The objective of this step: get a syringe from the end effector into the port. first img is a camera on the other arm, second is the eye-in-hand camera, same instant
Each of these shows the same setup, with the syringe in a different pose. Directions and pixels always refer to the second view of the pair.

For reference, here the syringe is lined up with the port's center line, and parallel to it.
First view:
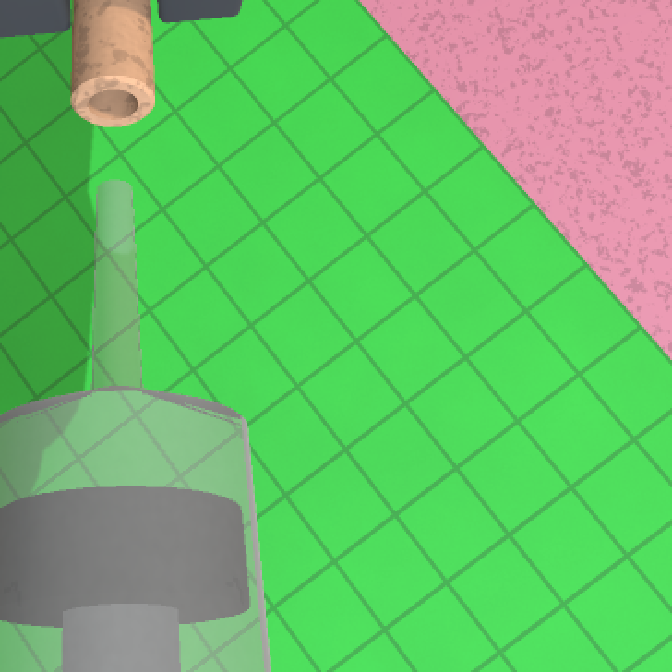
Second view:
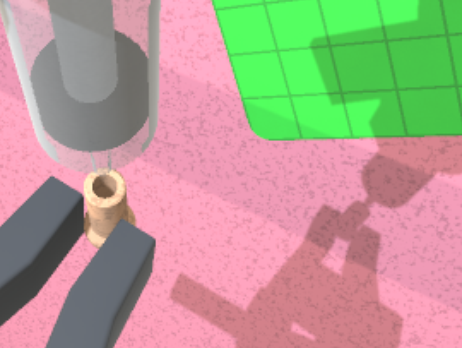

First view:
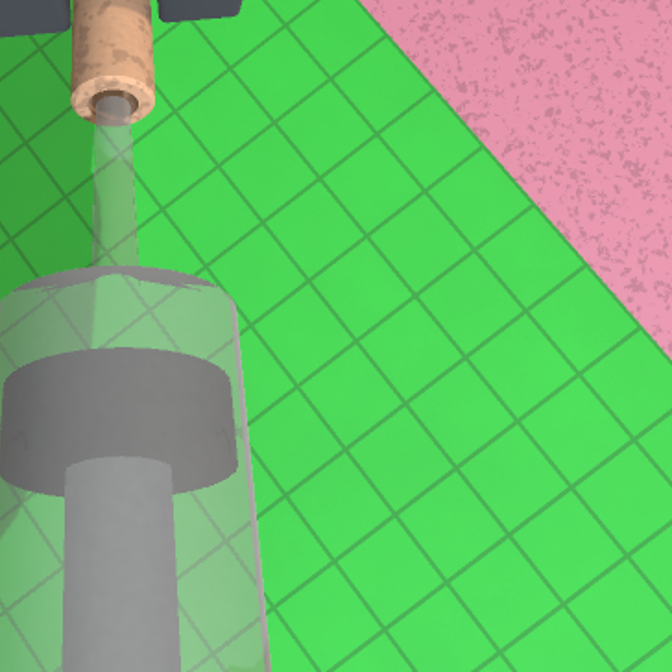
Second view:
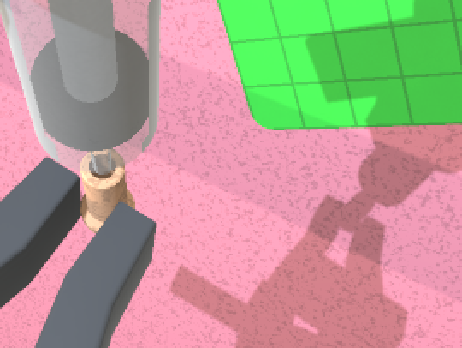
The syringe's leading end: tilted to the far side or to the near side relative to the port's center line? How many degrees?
0.1° to the near side

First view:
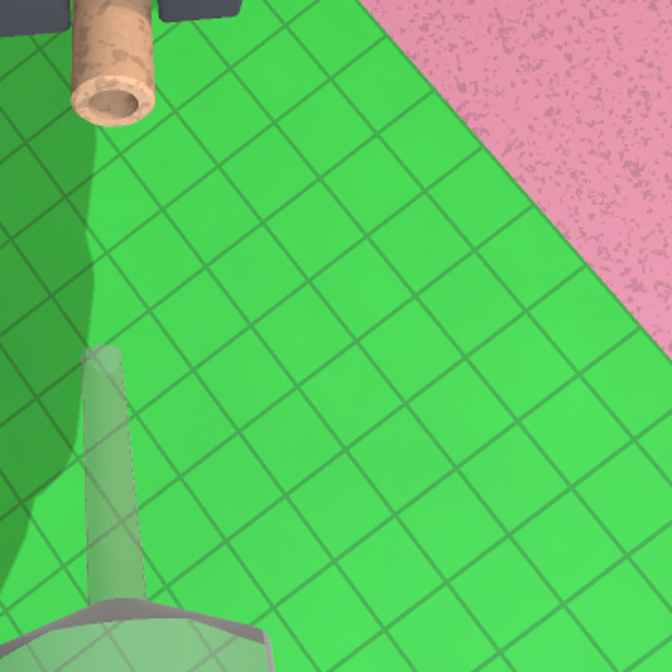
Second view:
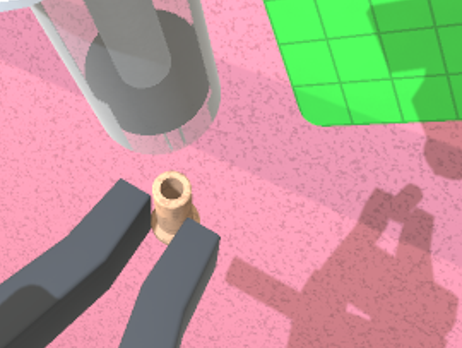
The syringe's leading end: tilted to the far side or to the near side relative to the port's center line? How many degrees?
2.1° to the far side
